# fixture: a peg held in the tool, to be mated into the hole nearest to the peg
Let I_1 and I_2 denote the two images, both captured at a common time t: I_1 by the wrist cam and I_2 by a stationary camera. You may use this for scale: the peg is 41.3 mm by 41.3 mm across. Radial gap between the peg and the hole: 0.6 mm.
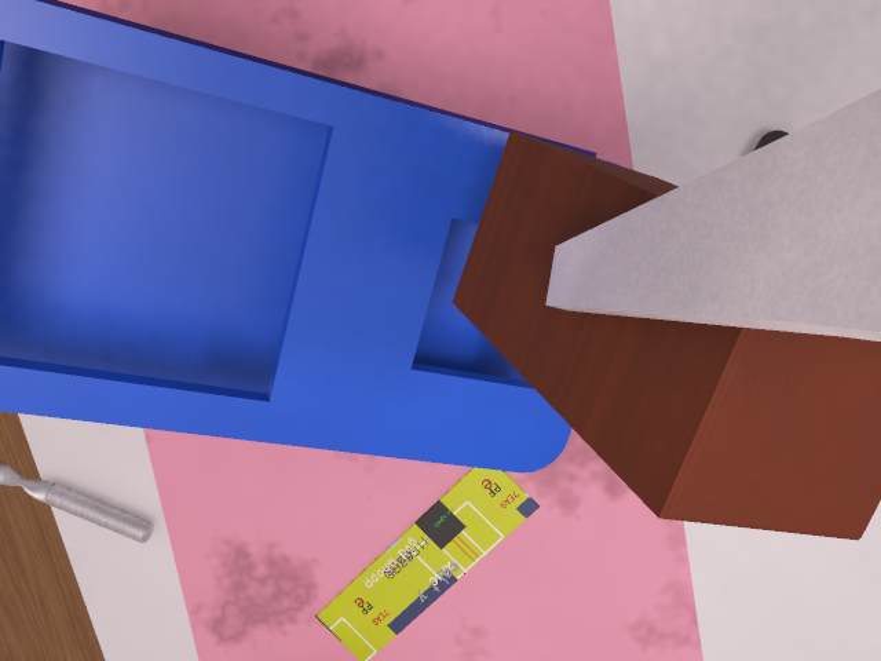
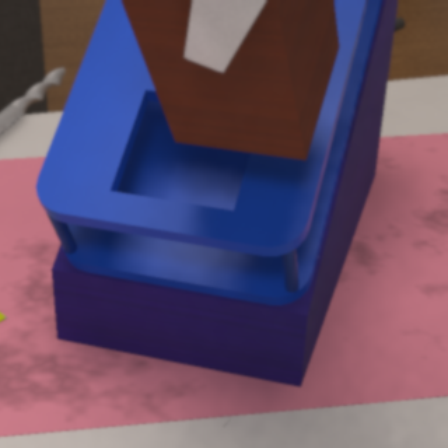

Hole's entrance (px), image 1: (502, 309)
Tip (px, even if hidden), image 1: (554, 238)
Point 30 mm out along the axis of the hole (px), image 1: (546, 344)
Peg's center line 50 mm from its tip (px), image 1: (670, 312)
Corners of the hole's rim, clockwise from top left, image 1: (452, 217), (592, 250), (548, 391), (410, 369)
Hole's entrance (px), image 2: (187, 147)
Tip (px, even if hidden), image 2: (258, 97)
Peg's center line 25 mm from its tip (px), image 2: (245, 44)
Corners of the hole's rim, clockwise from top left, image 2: (145, 89), (264, 105), (233, 210), (109, 190)
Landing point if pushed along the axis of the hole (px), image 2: (264, 147)
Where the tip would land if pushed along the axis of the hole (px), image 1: (514, 216)
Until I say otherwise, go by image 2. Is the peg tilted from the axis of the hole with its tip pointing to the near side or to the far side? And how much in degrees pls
Far side, 1.4°
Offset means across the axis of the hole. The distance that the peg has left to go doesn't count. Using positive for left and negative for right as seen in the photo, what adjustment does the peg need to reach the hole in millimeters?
+25 mm
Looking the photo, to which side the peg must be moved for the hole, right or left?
Left
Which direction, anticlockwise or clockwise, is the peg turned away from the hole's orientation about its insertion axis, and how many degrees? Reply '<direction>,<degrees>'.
clockwise,2.0
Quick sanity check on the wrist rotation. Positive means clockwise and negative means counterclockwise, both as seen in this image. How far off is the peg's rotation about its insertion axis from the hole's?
2.0°
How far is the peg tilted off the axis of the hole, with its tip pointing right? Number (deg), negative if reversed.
4.3
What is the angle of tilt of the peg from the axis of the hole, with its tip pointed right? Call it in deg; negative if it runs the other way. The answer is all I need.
4.3
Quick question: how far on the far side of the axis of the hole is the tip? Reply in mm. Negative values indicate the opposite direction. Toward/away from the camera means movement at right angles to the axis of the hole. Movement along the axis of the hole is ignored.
-6
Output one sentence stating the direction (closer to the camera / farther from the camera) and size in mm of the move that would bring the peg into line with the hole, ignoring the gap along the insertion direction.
Move it 6 mm farther from the camera.
